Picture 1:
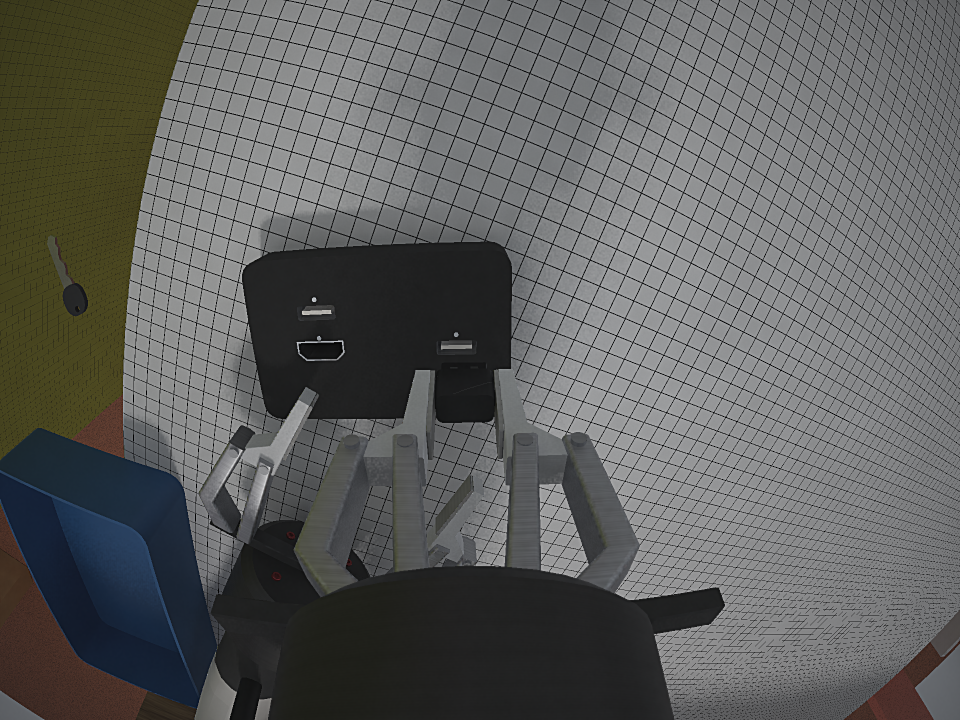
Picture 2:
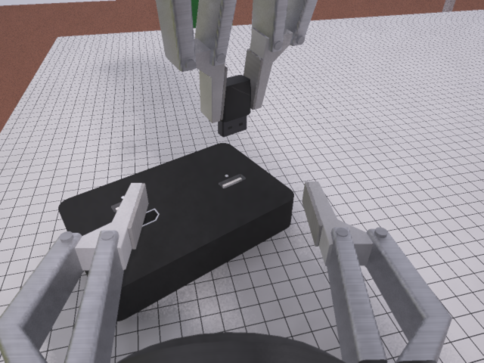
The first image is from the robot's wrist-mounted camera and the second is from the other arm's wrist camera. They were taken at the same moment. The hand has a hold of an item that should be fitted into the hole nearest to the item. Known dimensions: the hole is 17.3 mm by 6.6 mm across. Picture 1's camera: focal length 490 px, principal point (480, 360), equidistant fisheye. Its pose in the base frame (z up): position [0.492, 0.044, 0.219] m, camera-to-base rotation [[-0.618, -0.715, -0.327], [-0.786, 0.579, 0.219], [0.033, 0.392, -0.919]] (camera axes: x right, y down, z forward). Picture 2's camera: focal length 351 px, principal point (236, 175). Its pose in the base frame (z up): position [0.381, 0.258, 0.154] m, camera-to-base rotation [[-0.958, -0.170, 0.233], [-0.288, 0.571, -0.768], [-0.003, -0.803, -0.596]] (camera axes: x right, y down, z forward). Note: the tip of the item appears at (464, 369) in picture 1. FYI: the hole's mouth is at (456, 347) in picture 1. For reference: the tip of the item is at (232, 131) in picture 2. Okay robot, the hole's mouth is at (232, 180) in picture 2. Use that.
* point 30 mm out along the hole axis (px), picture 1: (455, 377)
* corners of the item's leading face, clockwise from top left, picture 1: (441, 362), (486, 361), (486, 376), (441, 377)
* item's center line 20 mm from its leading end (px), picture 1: (464, 394)
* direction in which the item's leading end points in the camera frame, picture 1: [-0.04, -0.39, 0.92]
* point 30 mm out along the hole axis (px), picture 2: (231, 138)
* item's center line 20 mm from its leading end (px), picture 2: (232, 98)
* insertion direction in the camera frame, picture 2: [0.00, 0.80, 0.60]
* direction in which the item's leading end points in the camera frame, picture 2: [0.00, 0.81, 0.59]
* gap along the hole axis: 31.9 mm
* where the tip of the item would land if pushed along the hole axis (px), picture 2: (233, 176)
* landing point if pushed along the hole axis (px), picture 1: (463, 339)
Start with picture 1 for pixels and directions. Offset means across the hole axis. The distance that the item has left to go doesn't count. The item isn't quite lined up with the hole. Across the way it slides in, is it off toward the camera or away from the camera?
toward
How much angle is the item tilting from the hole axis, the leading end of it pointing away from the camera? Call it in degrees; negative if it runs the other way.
0.0
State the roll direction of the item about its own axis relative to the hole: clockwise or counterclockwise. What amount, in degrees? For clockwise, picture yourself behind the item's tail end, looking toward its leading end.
0.8° clockwise
